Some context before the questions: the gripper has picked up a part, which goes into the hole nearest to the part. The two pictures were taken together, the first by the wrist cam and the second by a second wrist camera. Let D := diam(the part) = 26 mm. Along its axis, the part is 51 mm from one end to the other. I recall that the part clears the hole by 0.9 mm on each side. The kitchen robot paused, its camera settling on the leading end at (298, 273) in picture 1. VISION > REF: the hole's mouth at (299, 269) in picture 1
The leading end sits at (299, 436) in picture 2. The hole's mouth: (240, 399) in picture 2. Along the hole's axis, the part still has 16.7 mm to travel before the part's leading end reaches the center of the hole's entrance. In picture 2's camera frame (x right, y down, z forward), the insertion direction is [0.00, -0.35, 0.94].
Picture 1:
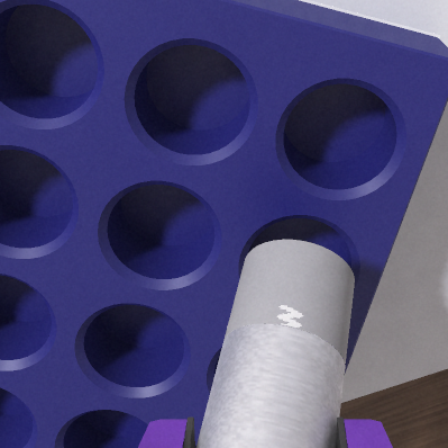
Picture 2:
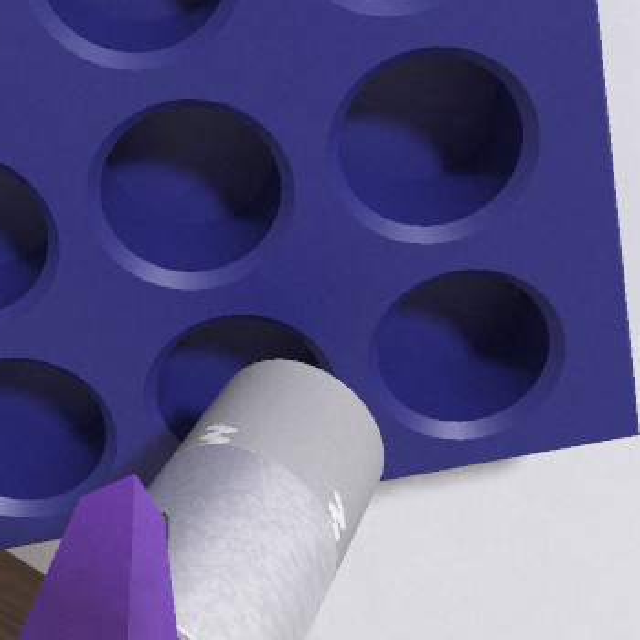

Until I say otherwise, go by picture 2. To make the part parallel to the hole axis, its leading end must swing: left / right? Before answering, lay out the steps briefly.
Leading end at (299, 436)
30 mm back along its center line: (215, 574)
If it were straight, that would be at (320, 590)
The difference has a component of 102.9 px left
At about 8.15 px/mm, that's 102.9 / 8.15 = 12.6 mm
Its back end leans asin(12.6 / 30) = 25° that way, so its leading end points right
Final answer: Left

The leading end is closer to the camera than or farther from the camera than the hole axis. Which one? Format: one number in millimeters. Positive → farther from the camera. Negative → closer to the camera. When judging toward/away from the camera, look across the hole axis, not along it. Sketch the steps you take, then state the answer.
Picture 2: leading end at (299, 436), hole at (240, 399)
Picture 1: leading end at (298, 273), hole at (299, 269)
Let g be the gap along the axis, d the offset away from picture 2's camera, and s the offset to the right in picture 2
s ≈ 8.5 mm
In picture 2 it looks 5.7 mm out along the axis: 0.58 g + 0.82 d - 0.03 s = 5.7
In picture 1 it looks -0.2 mm across the axis (right is positive): 0.89 d + 0.45 s = -0.2
Solving: g = 16.7 mm, d = -4.5 mm
Final answer: -4.5

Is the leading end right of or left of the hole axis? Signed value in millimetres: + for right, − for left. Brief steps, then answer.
Leading end at (299, 436), hole at (240, 399)
Gap along the axis ≈ 16.7 mm
Pushed straight in, it lands at (290, 371)
Its miss has a component of 52.4 px right
Scale that way ≈ 6.16 px/mm
Offset = 52.4 / 6.16 = 8.5 mm
Final answer: 8.5

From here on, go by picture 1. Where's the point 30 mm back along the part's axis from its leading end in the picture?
(275, 397)

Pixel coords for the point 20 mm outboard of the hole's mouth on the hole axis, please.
(303, 316)

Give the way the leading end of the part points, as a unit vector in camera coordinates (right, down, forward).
[0.19, -0.67, 0.72]

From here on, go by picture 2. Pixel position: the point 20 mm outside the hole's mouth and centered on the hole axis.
(245, 480)

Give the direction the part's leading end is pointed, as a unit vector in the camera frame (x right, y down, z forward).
[0.42, -0.32, 0.85]

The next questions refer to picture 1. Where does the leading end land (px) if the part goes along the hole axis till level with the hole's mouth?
(296, 237)
